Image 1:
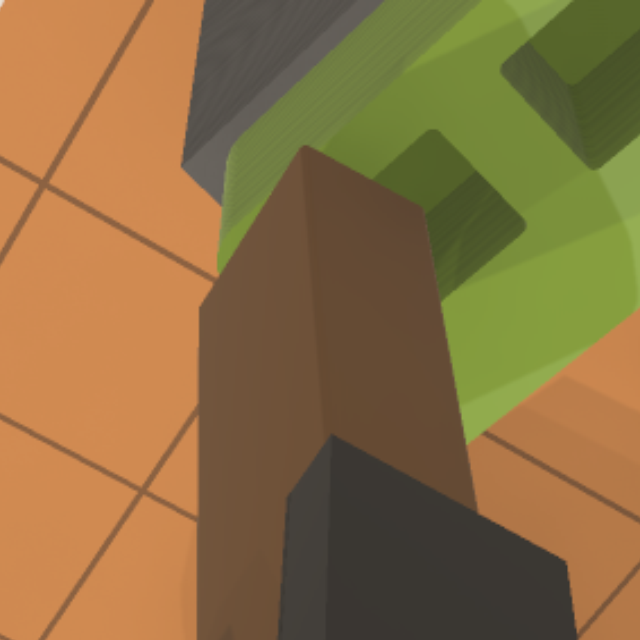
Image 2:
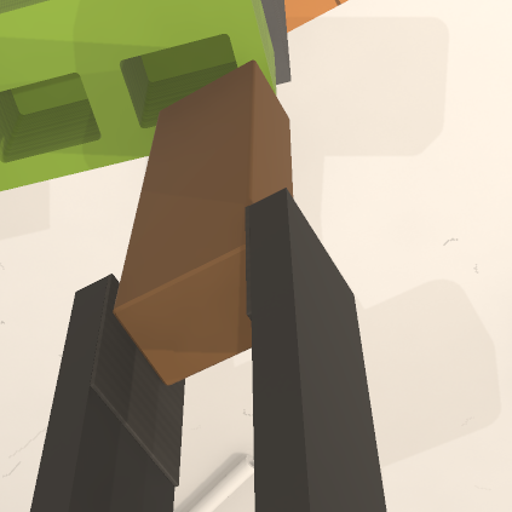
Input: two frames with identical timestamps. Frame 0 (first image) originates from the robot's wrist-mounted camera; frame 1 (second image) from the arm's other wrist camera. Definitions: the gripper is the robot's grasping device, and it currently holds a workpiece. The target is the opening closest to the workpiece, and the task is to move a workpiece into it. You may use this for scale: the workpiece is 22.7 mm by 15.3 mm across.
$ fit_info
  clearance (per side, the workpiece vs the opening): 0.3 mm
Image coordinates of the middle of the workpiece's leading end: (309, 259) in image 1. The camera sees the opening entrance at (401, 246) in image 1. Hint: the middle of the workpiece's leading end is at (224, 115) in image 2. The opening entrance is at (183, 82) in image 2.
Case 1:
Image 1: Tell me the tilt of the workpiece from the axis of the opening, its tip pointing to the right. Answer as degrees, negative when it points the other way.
-2
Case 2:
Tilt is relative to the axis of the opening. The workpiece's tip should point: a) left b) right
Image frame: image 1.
b
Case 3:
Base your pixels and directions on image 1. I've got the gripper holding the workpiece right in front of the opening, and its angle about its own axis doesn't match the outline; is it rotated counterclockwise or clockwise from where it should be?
It's rotated 15° counterclockwise from where it should be.
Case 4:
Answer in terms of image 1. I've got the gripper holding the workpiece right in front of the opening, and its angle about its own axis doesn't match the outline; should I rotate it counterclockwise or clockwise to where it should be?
Rotate it 15° clockwise.
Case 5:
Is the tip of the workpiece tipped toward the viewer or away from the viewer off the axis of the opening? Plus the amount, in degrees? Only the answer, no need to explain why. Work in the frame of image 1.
3° toward
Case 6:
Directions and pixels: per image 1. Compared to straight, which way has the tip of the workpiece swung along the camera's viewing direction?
Toward the camera
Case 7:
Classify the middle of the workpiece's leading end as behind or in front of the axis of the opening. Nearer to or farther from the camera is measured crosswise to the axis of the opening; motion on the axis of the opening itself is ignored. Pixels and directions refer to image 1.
in front
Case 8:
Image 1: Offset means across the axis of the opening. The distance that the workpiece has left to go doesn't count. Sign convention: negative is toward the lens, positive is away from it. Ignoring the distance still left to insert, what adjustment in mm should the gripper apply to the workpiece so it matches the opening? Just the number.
1.0
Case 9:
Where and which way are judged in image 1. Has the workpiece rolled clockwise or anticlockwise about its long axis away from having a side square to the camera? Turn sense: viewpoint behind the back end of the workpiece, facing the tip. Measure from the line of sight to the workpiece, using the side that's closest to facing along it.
clockwise
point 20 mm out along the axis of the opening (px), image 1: (407, 330)
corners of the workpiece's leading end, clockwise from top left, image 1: (304, 146), (420, 209), (314, 364), (202, 308)
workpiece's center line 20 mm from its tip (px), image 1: (317, 354)
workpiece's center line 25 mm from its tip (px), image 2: (219, 165)
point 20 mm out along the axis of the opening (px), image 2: (178, 123)
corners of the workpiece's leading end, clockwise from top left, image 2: (161, 112), (253, 61), (287, 119), (196, 167)
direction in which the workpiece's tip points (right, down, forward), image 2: [0.08, -0.50, 0.86]
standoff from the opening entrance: 4.7 mm
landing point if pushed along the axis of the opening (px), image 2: (224, 106)
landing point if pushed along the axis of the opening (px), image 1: (309, 241)
